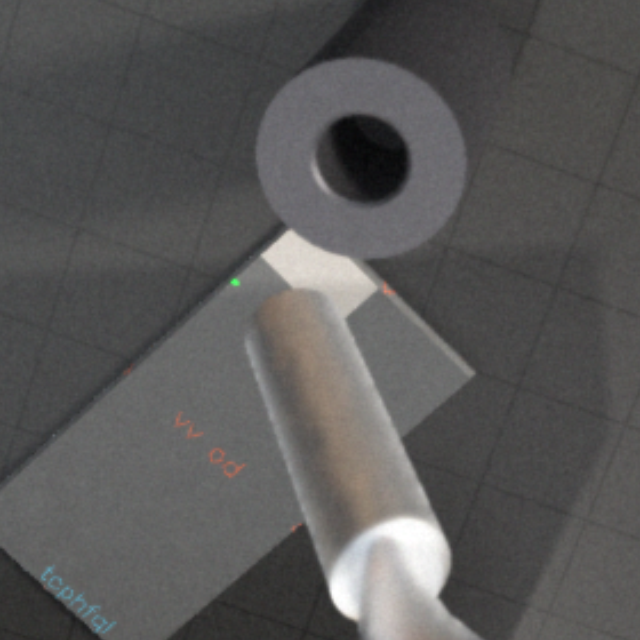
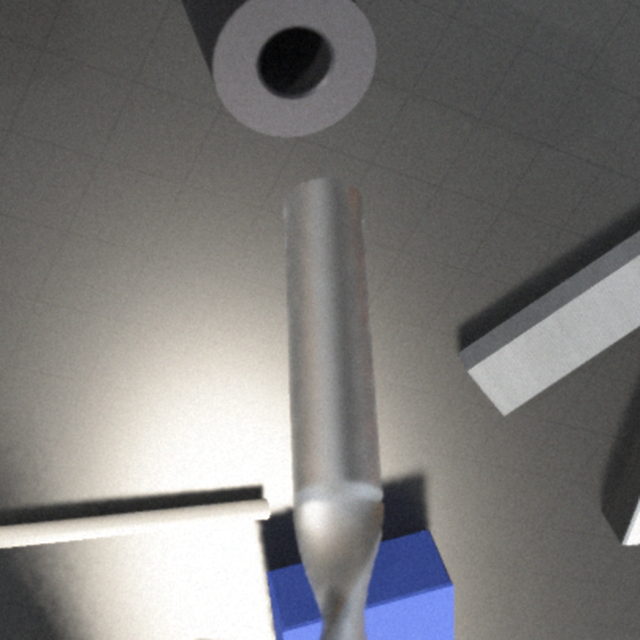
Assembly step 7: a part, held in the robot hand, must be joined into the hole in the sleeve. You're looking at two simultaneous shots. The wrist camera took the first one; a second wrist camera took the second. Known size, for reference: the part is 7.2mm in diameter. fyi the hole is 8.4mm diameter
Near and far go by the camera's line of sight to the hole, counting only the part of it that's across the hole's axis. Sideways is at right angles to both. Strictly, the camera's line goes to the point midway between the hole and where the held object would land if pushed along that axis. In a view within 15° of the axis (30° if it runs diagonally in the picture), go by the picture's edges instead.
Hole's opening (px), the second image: (296, 63)
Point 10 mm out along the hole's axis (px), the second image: (317, 102)
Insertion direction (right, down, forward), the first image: [0.02, -0.25, 0.97]
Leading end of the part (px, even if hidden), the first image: (292, 326)
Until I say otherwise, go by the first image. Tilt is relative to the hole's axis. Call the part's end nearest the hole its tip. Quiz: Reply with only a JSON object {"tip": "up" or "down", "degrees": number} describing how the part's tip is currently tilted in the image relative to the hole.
{"tip": "up", "degrees": 8}
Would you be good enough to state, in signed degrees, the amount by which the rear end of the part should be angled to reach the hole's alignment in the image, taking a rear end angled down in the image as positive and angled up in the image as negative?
-8°
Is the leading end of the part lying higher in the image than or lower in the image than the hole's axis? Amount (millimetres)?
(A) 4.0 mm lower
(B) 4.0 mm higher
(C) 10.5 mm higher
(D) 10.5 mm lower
A
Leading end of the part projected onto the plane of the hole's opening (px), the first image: (368, 202)
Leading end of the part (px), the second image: (322, 195)
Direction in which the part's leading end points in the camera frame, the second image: [-0.08, -0.84, 0.53]
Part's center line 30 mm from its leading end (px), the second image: (337, 505)
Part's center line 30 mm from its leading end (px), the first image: (394, 578)
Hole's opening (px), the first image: (361, 160)
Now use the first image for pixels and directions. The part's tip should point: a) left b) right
b
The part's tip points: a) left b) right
a
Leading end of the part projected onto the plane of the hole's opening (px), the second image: (261, 66)
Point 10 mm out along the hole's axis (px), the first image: (336, 196)
